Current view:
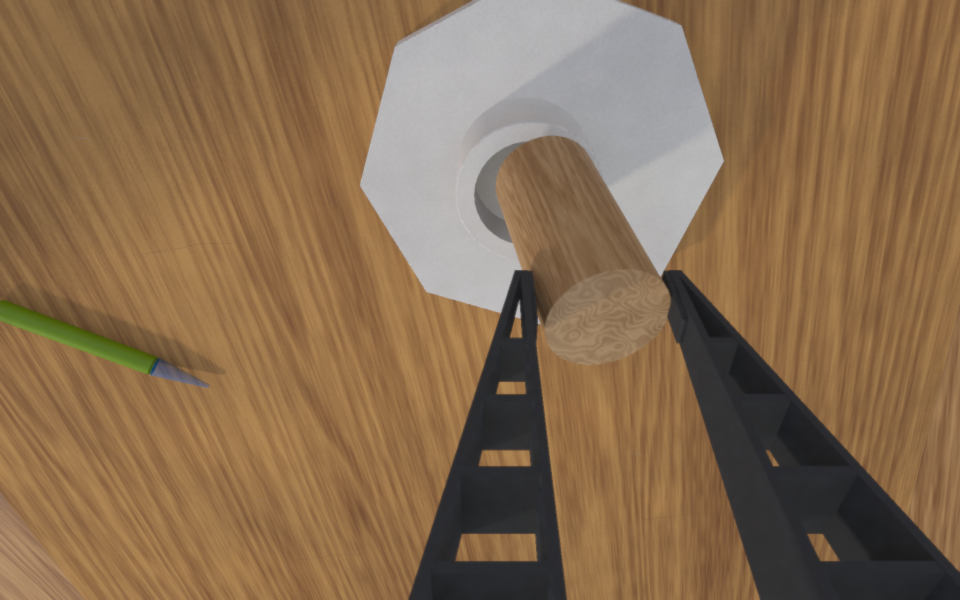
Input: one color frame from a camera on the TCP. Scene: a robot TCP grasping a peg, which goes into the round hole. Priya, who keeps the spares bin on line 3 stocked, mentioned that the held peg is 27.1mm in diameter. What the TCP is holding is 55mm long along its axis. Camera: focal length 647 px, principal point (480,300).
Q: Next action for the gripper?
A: Swing the peg's back end 7° left and 13° toward the camera, pivoting on its tip. Shift the peg 5 mm left and 5 mm away from the camera. Then push it straight in.
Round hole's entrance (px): (529,195)
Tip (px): (544,181)
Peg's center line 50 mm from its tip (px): (600,303)
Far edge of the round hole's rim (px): (540,243)
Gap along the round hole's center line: 5 mm
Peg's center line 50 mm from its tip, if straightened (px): (566,268)
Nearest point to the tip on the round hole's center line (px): (530,201)
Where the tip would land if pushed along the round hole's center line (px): (543,175)
